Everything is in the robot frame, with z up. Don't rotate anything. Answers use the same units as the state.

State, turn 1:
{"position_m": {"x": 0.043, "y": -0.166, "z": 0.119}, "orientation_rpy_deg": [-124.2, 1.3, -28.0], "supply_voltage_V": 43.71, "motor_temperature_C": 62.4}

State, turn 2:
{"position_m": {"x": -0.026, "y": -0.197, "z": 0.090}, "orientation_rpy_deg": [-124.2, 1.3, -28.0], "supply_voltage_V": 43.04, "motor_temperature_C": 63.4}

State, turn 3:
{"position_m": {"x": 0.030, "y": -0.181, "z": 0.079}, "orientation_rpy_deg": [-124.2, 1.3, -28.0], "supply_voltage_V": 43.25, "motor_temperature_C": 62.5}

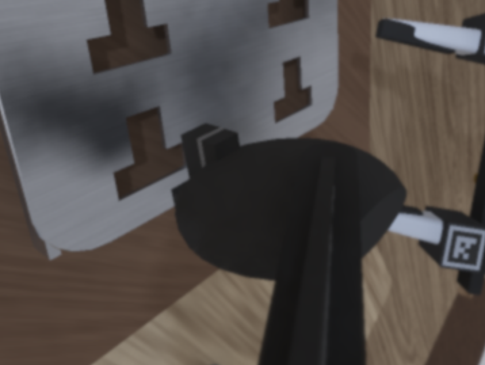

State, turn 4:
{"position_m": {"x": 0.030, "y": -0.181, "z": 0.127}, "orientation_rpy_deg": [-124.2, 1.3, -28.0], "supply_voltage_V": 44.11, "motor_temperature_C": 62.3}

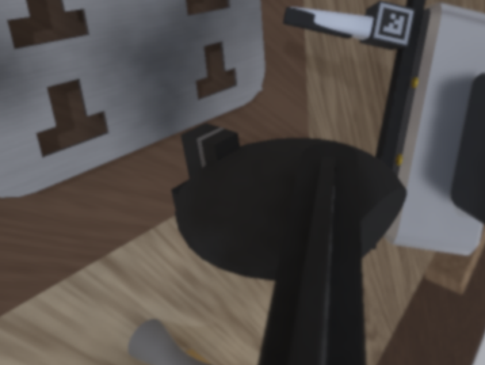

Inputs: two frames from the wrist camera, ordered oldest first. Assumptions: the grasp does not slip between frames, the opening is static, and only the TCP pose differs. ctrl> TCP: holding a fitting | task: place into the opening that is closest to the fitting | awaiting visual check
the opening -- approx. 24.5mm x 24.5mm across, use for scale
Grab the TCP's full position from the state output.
{"x": 0.030, "y": -0.181, "z": 0.127}
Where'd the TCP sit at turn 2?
{"x": -0.026, "y": -0.197, "z": 0.090}
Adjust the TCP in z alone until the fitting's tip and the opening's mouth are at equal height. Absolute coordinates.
{"x": 0.030, "y": -0.181, "z": 0.060}
